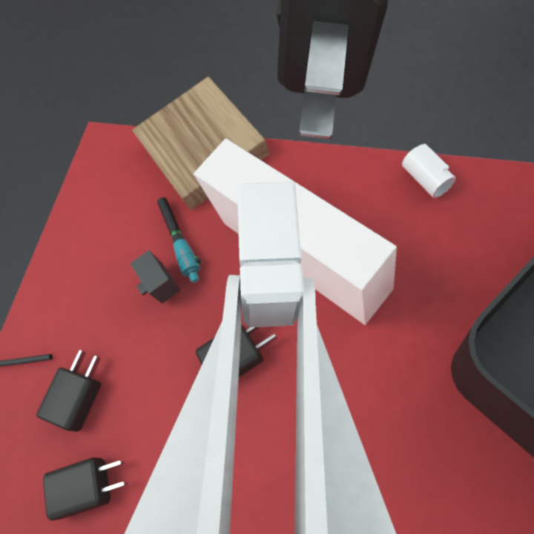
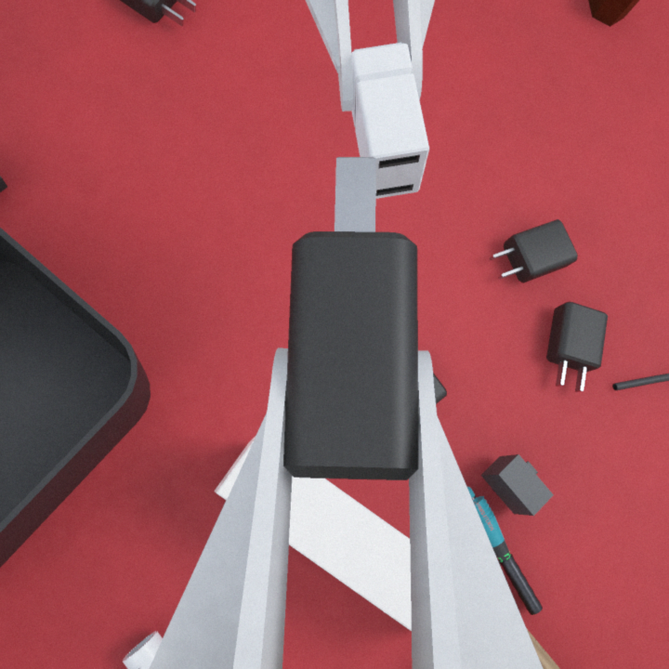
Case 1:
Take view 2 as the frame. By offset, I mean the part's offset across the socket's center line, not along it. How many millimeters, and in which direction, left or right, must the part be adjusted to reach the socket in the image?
7.3 mm, right

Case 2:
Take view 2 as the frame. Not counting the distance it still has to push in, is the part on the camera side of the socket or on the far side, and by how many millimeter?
On the camera side, 20.2 mm.

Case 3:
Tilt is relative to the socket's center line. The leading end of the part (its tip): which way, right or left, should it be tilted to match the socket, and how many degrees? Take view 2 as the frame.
Left, 10°

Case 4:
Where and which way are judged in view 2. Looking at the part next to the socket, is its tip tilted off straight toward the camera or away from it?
Its tip is tilted off away from the camera.
